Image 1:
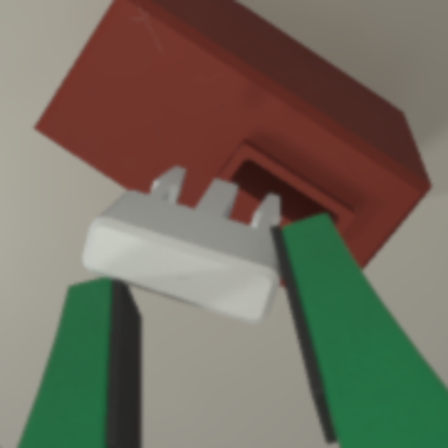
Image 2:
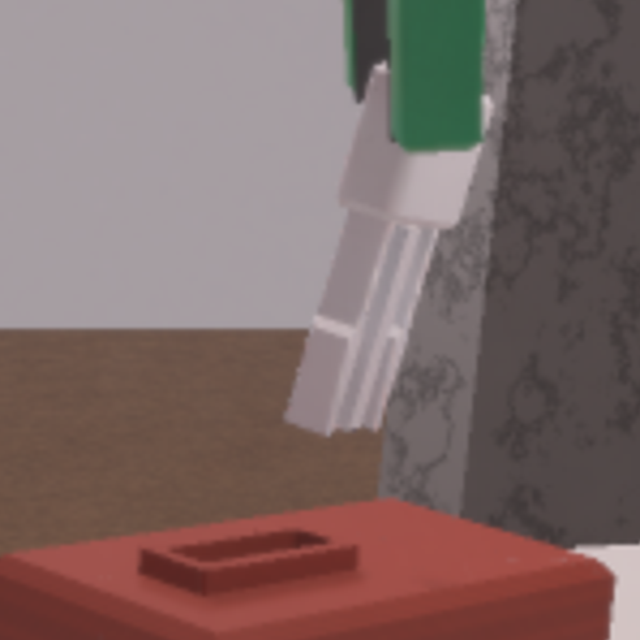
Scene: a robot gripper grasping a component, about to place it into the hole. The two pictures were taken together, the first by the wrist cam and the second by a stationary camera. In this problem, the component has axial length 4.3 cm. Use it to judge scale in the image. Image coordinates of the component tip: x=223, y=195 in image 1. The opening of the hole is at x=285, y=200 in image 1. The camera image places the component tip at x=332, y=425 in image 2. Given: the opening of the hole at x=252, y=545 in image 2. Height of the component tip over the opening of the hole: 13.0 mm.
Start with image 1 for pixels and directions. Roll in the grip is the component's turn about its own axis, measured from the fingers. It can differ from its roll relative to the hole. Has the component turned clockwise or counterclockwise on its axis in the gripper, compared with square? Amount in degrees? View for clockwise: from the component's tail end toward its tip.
clockwise, 32 degrees

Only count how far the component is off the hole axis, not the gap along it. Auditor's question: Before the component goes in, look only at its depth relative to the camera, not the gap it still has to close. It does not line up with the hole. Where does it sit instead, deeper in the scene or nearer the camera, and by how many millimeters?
Nearer the camera, 5.8 mm

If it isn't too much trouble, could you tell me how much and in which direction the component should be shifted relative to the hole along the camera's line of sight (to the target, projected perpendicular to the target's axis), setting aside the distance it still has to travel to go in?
5.8 mm away from the camera

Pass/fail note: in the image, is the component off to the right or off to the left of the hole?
Off to the left

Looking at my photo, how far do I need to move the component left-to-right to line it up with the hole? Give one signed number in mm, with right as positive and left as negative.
+11.8 mm

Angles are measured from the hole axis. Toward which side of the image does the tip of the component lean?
Right

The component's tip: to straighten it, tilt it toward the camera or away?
Toward, by 10°.

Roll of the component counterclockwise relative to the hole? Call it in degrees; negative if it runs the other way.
20

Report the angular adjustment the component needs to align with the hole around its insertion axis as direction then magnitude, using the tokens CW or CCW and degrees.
CW 20
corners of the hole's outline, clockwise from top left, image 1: x=246, y=156, x=342, y=217, x=323, y=241, x=227, y=181
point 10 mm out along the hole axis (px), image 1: x=285, y=222
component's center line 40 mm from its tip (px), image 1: x=181, y=267
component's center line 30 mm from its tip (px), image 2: x=406, y=182
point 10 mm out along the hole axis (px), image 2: x=261, y=459
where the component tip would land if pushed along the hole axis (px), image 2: x=321, y=532
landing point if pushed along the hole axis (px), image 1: x=228, y=167

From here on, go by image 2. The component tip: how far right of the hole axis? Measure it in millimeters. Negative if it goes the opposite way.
7.9

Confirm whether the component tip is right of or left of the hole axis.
right

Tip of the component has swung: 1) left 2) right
1

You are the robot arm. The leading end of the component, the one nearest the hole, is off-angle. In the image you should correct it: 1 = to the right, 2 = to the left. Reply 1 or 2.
1
